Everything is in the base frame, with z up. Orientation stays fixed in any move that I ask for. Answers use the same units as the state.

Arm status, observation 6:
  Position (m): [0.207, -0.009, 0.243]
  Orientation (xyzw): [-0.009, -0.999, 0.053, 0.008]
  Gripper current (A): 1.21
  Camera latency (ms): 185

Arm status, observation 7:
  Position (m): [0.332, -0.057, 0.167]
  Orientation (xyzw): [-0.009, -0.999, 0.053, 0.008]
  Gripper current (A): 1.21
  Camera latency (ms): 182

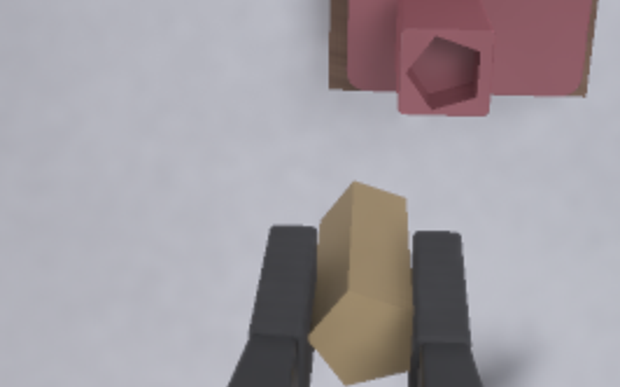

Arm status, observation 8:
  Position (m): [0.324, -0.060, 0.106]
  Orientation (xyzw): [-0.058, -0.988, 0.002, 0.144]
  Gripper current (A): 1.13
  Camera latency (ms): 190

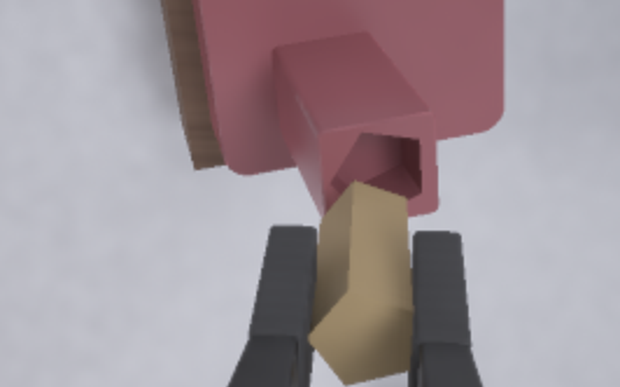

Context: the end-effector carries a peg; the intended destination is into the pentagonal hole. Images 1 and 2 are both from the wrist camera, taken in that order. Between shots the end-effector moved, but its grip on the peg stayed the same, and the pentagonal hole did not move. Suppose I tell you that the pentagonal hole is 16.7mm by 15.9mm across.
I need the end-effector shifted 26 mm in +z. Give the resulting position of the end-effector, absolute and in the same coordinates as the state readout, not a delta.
[0.324, -0.060, 0.132]
